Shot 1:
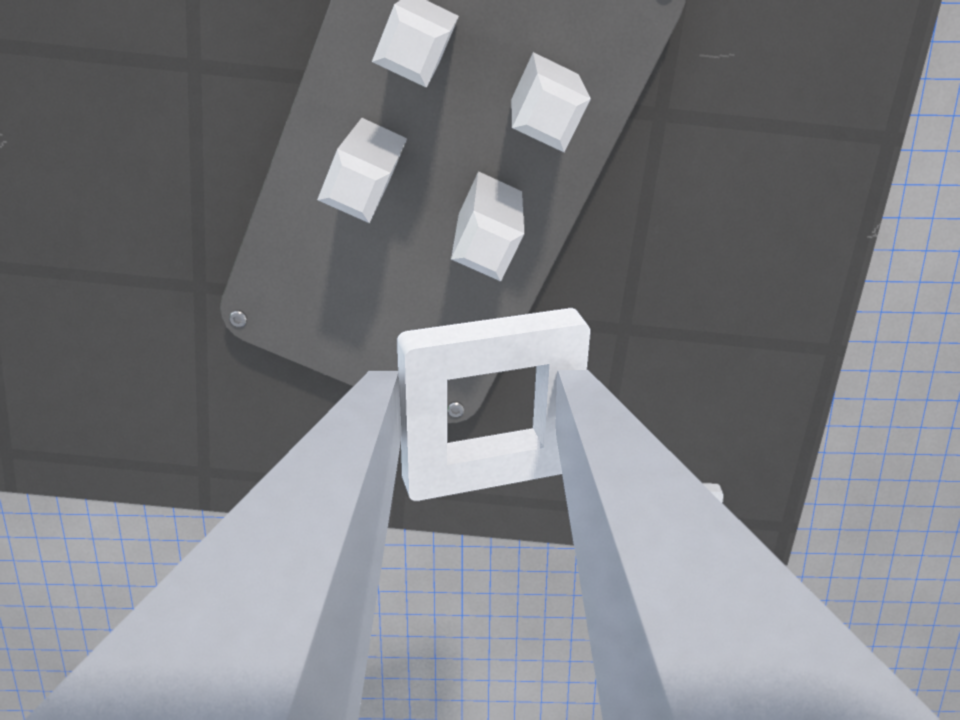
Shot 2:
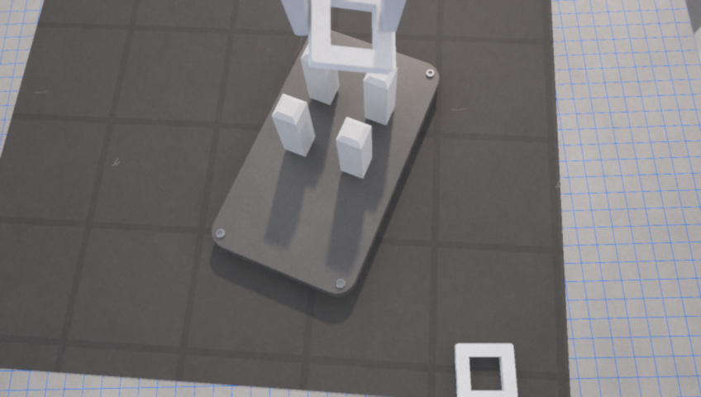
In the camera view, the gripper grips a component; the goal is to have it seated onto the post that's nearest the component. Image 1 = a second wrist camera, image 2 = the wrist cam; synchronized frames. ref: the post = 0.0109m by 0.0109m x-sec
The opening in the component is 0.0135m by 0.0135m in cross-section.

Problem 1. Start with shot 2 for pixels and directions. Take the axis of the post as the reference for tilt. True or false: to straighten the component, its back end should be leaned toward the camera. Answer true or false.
false
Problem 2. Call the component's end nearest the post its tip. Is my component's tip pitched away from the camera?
Yes.
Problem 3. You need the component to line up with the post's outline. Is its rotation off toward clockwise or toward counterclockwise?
It's off toward counterclockwise.
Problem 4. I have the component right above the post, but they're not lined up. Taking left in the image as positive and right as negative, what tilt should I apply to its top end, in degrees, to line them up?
18°
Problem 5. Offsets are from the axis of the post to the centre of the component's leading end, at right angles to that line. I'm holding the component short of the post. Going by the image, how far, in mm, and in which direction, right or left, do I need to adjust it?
1.3 mm, left
